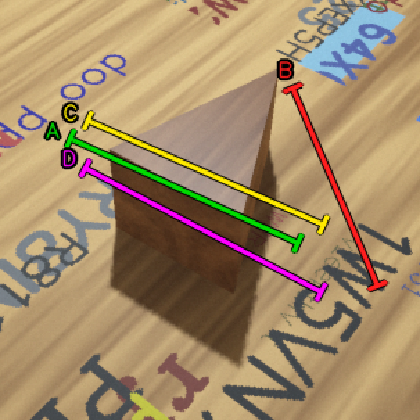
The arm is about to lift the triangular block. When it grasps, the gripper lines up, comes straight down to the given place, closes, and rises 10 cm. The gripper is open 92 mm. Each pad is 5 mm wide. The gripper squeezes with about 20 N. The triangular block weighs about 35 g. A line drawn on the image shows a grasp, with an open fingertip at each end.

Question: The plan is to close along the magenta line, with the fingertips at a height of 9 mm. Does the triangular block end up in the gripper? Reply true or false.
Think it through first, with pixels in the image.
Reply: Open fingertips: (85, 168) and (321, 291)
Way in: clear.
The fingers overlap it by 29 mm from their tips.
Width at the pads: 42 mm
Once gripped, the pads press on it about 20° from head-on.
Weight: about 35 g
Center of mass: (209, 181), 12 mm horizontally from the middle of where it's gripped
The pads can hold that.
Answer: true
